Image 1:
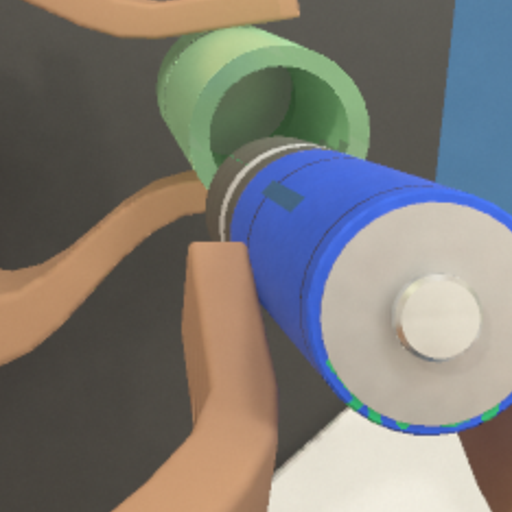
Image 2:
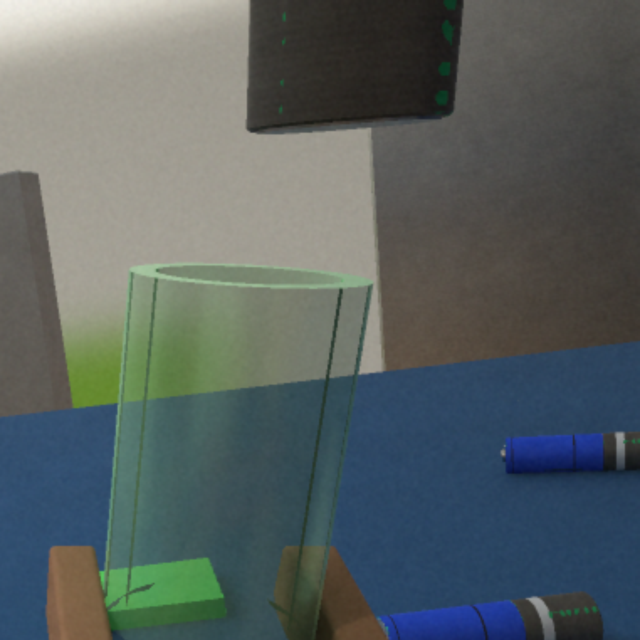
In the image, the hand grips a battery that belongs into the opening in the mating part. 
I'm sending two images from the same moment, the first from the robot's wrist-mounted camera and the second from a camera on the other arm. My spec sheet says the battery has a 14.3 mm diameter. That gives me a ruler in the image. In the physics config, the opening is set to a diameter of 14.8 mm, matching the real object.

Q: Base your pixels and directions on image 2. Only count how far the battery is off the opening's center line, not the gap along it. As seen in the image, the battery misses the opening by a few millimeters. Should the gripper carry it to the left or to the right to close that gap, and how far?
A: To the left, 5.8 mm
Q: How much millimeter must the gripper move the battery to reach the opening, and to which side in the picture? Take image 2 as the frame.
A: 5.8 mm to the left
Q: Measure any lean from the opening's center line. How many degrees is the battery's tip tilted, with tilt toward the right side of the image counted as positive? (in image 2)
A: 5°
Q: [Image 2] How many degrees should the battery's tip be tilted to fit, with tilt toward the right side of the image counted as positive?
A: -5°
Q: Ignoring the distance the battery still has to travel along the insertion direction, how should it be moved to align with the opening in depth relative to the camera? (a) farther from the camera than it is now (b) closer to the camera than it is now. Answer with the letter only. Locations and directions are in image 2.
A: a
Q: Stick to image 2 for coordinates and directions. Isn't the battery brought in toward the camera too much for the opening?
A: Yes
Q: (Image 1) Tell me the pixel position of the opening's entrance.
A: (279, 135)
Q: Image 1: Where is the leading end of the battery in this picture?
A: (277, 209)
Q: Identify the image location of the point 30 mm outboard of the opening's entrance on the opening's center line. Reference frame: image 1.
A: (344, 191)
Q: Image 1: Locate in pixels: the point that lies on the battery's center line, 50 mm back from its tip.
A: (433, 314)
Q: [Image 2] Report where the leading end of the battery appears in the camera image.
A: (345, 127)
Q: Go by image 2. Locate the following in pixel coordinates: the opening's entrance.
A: (247, 274)
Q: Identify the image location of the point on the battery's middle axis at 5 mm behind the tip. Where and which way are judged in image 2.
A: (350, 53)
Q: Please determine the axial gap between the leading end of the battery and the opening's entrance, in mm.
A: 11.1 mm
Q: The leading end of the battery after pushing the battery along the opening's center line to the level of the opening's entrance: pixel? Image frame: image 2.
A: (323, 279)
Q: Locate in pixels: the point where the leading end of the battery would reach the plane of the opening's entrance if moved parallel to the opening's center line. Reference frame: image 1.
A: (259, 187)
